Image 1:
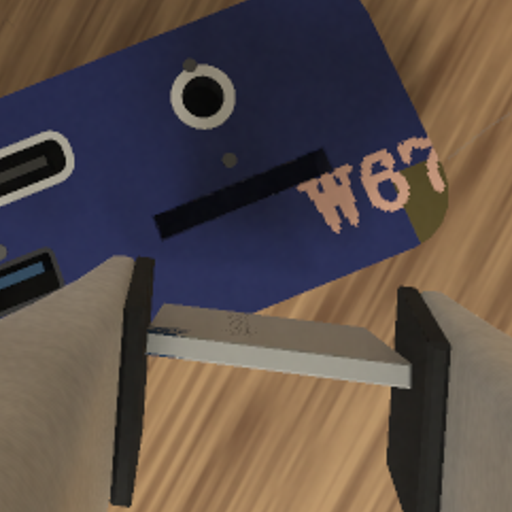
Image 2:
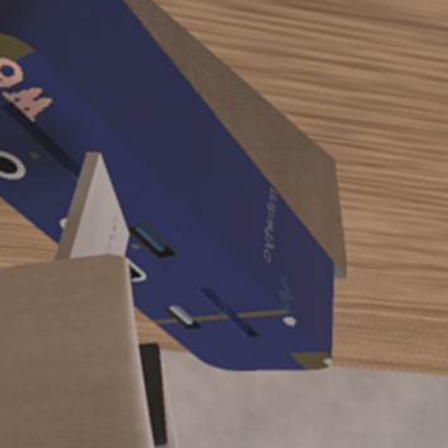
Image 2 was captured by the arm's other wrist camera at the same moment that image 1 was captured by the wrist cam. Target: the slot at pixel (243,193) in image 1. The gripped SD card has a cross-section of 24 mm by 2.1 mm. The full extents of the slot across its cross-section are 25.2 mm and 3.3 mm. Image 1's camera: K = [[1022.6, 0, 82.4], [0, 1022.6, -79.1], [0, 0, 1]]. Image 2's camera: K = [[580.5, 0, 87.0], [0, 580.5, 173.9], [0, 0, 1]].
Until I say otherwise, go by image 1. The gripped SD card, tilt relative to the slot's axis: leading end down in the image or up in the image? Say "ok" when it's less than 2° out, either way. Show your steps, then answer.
Leading end at [262, 324]
30 mm back along its center line: [274, 356]
If it were straight, that would be at [289, 350]
The difference has a component of 5.8 px down in the image
At about 11.59 px/mm, that's 5.8 / 11.59 = 0.5 mm
Its back end leans asin(0.5 / 30) = 1° that way, so its leading end points up in the image
So: ok
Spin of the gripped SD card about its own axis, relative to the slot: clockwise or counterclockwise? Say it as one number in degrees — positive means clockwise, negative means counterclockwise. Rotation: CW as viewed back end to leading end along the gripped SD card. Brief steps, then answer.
Across its leading end, its midline runs from [163, 312] to [363, 336]
Matched to the slot, that would run from [170, 360] to [354, 287]
So it's rolled about 27° clockwise
So: 27
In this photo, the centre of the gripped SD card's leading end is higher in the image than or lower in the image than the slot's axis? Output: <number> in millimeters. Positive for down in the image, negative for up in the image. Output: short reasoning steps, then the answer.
Leading end at [262, 324], slot at [243, 193]
Gap along the axis ≈ 12.1 mm
Pushed straight in, it lands at [254, 316]
Its miss has a component of 123.6 px down in the image
Scale that way ≈ 7.81 px/mm
Offset = 123.6 / 7.81 = 15.8 mm
So: 15.8
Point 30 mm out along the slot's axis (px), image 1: [261, 182]
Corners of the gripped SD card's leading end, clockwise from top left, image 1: [164, 303], [364, 327], [363, 345], [162, 321]
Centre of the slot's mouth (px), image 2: [51, 147]
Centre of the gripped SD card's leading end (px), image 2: [110, 195]
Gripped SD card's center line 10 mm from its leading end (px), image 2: [96, 247]
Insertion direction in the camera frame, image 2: [0.27, -0.77, 0.58]
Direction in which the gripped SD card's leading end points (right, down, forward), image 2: [0.24, -0.80, 0.55]
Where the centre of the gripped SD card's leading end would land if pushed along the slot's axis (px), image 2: [126, 143]
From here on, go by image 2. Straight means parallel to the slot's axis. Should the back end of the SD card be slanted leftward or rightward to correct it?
It should be slanted leftward.
